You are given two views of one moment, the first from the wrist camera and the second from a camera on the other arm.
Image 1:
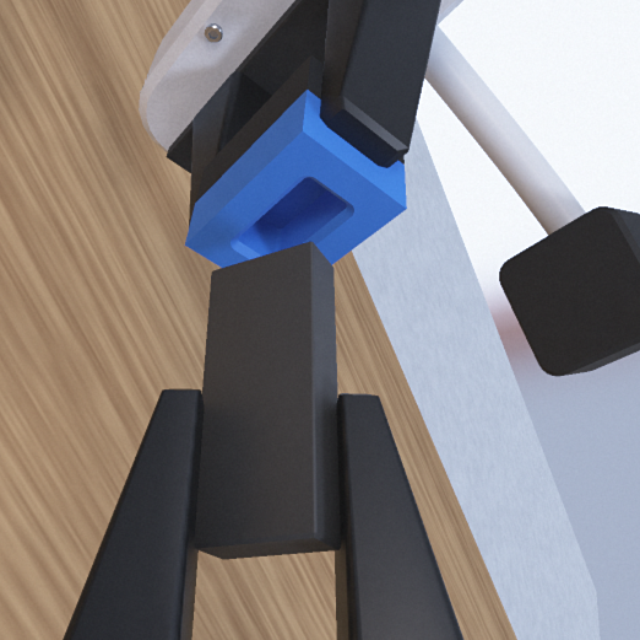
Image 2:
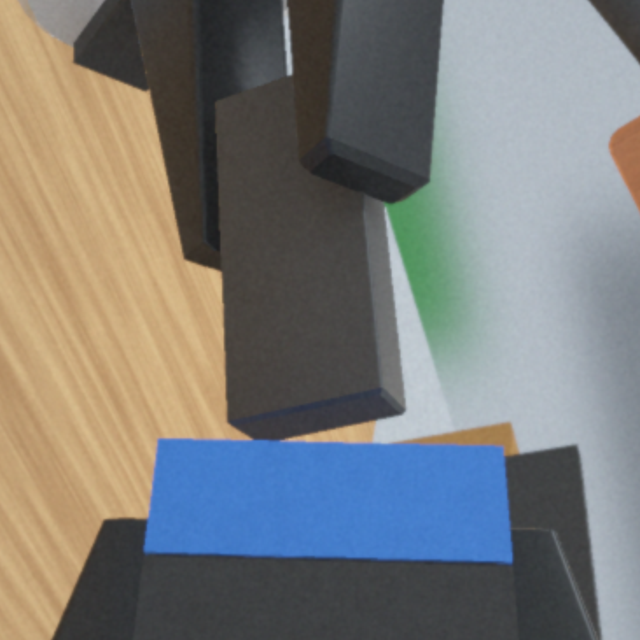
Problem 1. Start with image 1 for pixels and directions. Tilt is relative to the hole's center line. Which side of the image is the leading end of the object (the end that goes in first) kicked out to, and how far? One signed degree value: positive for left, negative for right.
5°

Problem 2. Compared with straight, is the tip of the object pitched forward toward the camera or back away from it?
The tip is pitched forward toward the camera.

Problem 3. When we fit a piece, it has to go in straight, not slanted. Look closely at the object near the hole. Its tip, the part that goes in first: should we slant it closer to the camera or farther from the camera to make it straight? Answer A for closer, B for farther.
B

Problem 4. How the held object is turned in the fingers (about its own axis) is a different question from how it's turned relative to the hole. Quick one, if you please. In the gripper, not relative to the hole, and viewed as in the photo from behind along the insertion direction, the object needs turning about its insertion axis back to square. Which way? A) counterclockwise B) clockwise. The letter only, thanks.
B

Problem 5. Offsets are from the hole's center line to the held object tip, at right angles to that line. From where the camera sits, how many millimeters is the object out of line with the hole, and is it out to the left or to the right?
2.5 mm, to the left

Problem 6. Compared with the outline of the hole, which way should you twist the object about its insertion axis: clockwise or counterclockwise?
Twist it counterclockwise.
